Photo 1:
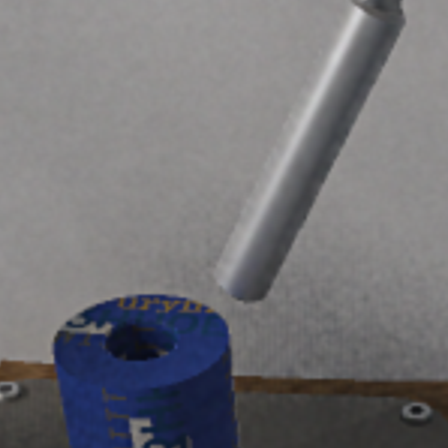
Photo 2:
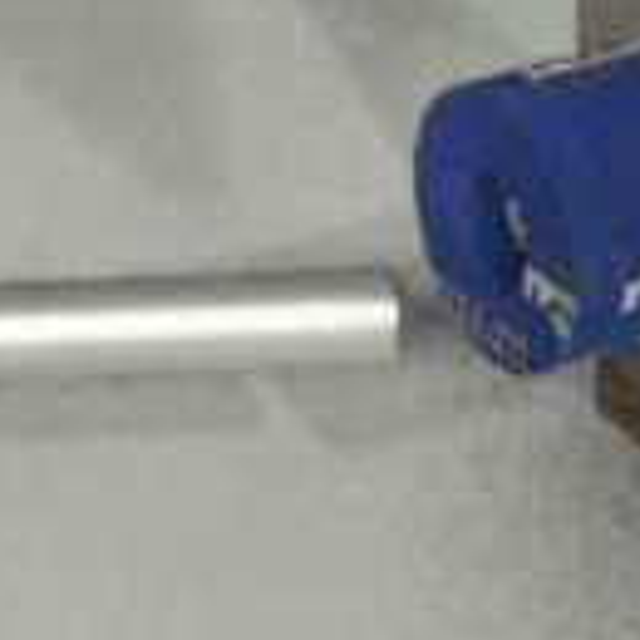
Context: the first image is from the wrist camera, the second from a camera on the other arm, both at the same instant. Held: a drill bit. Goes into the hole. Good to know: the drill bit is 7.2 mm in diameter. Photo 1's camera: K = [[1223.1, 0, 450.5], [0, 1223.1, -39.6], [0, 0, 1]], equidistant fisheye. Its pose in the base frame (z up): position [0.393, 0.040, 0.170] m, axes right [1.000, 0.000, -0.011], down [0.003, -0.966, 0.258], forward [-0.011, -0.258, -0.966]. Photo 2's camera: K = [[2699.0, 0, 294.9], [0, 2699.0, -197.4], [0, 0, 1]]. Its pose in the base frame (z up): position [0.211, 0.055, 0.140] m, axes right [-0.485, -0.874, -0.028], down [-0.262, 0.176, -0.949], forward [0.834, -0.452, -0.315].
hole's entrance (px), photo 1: (140, 339)
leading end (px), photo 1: (238, 286)
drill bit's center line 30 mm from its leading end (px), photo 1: (338, 86)
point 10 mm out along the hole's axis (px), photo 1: (131, 265)
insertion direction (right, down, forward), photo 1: [0.00, 0.97, 0.26]
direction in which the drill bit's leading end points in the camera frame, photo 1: [-0.44, 0.86, 0.24]
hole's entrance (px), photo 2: (490, 230)
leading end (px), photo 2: (402, 313)
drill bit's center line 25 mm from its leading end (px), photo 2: (68, 327)
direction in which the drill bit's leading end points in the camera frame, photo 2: [1.00, -0.04, 0.04]
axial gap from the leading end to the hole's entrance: 1.4 mm
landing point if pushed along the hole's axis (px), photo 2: (418, 308)
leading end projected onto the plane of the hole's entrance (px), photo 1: (239, 296)

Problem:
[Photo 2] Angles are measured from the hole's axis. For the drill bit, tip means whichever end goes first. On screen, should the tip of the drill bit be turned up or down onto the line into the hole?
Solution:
up

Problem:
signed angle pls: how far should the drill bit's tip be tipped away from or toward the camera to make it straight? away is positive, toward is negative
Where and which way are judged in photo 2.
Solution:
+23°

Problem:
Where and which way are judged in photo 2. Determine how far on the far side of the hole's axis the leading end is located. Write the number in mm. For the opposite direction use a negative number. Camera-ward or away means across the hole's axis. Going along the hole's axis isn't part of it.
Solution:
14.4

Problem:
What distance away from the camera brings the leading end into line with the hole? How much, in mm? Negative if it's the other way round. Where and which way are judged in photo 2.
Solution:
-14.4

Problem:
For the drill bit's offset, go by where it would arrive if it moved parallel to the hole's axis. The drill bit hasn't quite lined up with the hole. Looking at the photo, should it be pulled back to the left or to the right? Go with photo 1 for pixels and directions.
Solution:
It should be pulled back to the left.

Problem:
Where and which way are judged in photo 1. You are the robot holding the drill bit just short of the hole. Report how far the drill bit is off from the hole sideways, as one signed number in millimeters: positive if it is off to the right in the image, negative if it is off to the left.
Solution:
+12.5 mm
